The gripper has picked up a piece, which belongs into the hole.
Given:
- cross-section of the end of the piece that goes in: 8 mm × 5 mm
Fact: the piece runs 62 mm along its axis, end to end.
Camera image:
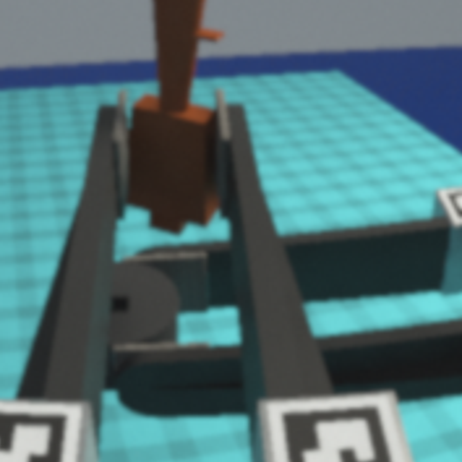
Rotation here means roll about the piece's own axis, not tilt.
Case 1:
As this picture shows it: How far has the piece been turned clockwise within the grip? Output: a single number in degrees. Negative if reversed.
24
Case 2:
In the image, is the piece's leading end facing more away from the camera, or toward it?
away
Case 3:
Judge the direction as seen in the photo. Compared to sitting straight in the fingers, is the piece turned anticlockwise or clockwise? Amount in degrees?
clockwise, 24°
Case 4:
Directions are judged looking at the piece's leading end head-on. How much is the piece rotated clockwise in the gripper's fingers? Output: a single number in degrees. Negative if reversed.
-24
